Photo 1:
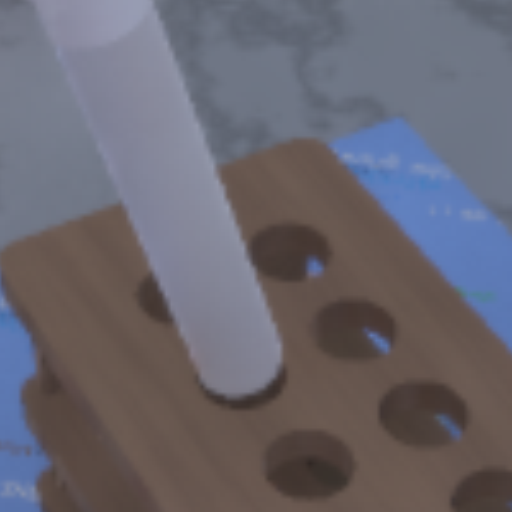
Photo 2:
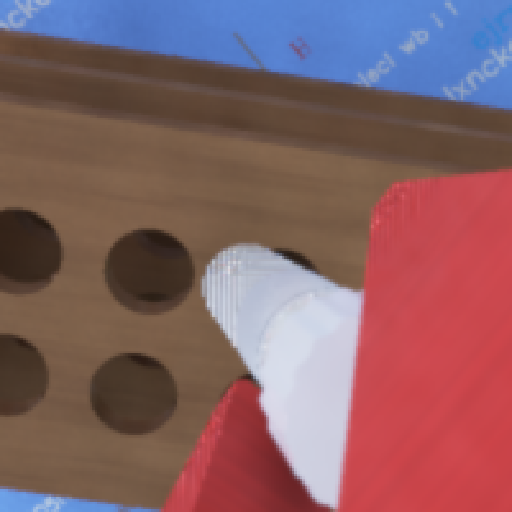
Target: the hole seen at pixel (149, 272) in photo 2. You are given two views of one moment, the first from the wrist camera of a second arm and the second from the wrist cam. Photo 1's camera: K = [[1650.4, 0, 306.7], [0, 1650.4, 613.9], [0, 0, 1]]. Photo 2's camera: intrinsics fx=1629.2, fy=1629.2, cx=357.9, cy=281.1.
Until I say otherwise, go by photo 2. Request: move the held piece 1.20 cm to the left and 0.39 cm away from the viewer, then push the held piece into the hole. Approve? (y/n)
No. Tilt the held piece's tail end 4 degrees to the left and 15 degrees away from the viewer, pivoting on its tip. Then make that move, and slide it straight in.
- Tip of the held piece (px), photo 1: (242, 366)
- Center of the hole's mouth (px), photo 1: (308, 464)
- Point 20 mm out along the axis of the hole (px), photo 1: (312, 348)
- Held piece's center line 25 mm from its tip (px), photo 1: (181, 217)
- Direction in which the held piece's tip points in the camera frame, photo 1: [0.23, 0.53, 0.82]
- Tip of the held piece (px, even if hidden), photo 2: (245, 286)
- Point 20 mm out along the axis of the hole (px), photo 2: (129, 321)
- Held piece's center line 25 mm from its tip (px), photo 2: (265, 303)
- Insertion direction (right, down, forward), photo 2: [-0.01, -0.29, 0.96]
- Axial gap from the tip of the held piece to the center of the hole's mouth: 0.69 cm
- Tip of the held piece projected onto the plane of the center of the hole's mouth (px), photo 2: (248, 270)
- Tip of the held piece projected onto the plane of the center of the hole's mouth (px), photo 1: (243, 404)

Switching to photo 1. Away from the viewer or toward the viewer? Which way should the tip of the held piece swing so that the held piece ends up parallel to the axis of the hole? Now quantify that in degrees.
2 degrees toward
